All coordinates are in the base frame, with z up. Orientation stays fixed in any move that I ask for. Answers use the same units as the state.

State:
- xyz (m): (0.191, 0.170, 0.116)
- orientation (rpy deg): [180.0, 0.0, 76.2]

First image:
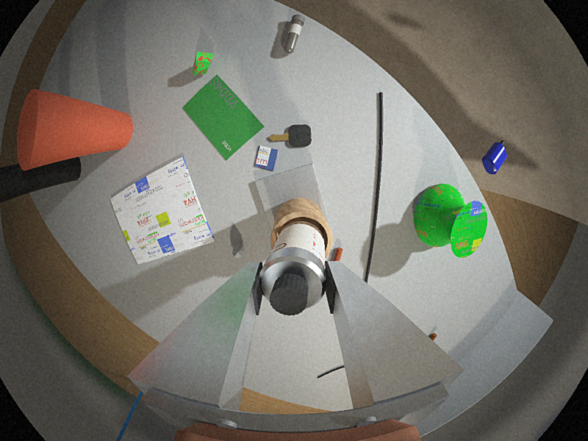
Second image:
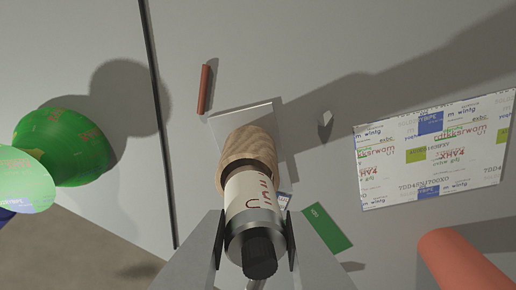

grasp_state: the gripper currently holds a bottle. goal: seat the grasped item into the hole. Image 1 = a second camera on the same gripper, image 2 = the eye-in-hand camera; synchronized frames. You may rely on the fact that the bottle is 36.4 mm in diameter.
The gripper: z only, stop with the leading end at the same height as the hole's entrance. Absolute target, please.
(0.191, 0.170, 0.114)
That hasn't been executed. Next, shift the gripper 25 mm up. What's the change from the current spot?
(0.000, 0.000, 0.025)
